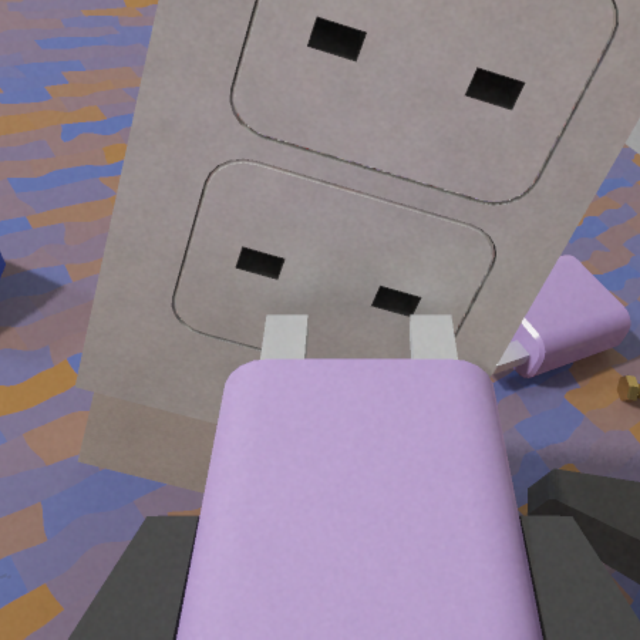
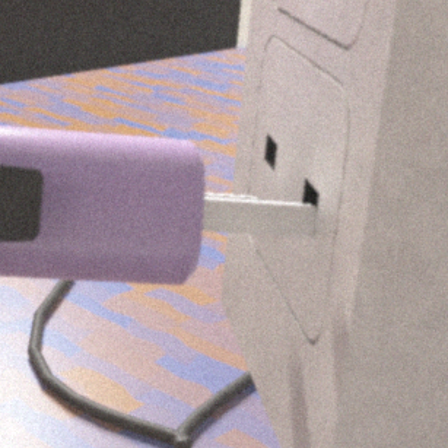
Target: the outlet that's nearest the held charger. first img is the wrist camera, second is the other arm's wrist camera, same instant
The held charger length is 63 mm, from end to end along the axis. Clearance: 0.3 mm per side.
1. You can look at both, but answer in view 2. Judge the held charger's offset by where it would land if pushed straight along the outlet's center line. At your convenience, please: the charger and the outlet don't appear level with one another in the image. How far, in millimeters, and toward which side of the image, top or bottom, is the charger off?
Toward the bottom, 6 mm

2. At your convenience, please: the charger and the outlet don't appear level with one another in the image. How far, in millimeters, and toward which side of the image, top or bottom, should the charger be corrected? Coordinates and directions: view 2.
Toward the top, 6 mm

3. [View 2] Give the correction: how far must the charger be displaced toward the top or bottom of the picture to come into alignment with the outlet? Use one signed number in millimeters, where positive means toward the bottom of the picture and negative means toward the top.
-6 mm

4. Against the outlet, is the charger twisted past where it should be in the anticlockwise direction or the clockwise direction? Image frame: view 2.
anticlockwise

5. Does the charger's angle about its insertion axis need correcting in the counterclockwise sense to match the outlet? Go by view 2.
No.

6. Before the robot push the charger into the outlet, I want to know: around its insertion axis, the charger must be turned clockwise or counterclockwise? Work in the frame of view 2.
Clockwise

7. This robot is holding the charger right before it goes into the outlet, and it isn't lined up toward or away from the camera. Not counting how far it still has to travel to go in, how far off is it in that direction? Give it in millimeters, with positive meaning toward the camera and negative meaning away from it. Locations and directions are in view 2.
+5 mm

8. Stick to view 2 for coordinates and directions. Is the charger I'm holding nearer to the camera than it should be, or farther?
It's nearer than it should be.

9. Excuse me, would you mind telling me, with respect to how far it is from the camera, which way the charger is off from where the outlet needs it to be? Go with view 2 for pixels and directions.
Too near the camera

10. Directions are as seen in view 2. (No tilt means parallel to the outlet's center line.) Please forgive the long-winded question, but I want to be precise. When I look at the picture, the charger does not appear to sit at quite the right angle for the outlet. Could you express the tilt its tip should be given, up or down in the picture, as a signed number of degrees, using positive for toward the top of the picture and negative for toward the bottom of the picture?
+2°

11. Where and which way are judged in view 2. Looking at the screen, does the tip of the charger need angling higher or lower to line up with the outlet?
Higher

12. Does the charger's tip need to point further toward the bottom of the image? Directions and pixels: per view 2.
No

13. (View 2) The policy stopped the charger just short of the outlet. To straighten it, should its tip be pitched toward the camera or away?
Its tip should be pitched toward the camera.
